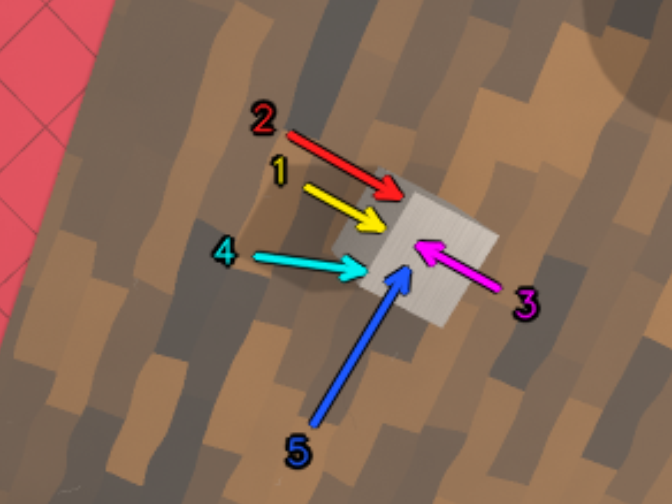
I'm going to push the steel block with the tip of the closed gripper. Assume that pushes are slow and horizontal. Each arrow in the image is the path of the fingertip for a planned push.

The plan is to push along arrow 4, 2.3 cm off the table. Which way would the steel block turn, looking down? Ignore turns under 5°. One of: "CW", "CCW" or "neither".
CCW

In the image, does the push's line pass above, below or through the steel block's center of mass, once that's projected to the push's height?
Below it

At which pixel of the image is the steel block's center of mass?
(409, 243)

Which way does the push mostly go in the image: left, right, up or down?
right

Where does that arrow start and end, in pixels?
From (257, 256) to (362, 270)
